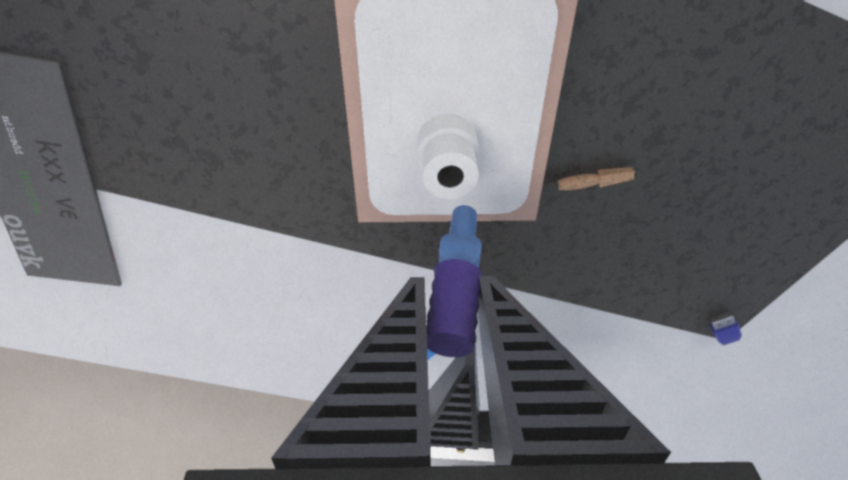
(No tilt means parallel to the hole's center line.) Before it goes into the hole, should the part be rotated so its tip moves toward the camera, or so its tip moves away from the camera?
It should be rotated so its tip moves away from the camera.
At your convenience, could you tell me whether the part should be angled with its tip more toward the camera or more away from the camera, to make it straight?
Away
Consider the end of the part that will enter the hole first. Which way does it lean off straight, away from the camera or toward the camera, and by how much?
Toward the camera, 7°
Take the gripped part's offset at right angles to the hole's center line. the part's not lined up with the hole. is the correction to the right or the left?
to the left
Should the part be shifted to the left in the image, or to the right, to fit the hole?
It should be shifted to the left.
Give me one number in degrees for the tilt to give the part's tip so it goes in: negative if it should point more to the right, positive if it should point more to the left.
+10°
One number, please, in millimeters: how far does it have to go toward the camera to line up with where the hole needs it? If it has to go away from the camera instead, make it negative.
+5 mm
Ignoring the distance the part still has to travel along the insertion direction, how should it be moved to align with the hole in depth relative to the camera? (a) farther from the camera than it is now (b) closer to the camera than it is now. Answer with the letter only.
b
